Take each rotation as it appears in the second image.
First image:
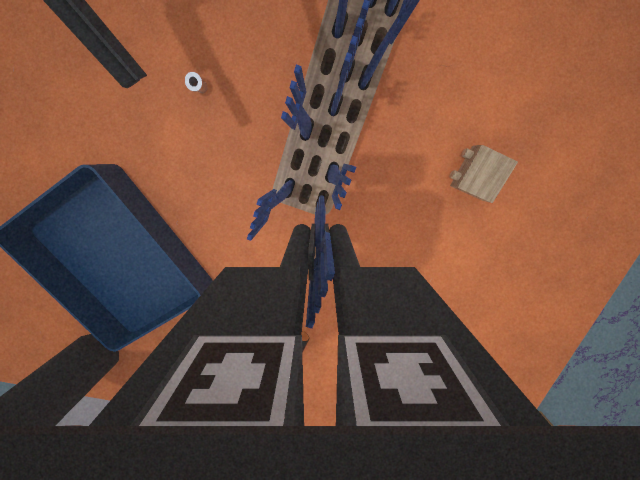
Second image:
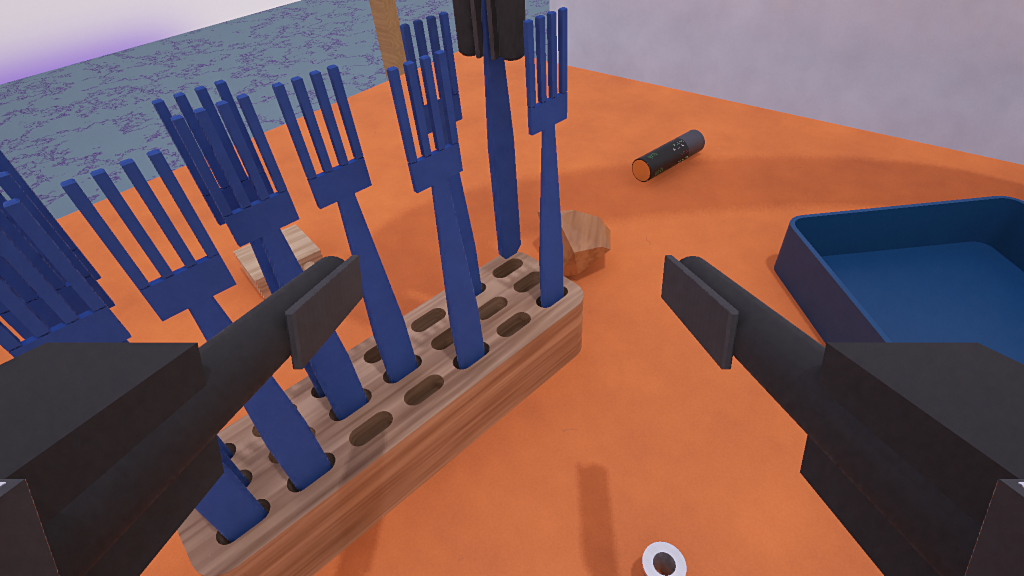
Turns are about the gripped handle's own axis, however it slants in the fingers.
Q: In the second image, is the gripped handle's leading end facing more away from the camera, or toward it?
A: away
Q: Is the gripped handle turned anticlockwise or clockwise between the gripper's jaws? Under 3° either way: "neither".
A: clockwise
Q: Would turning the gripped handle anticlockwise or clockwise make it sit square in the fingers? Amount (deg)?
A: anticlockwise, 20°
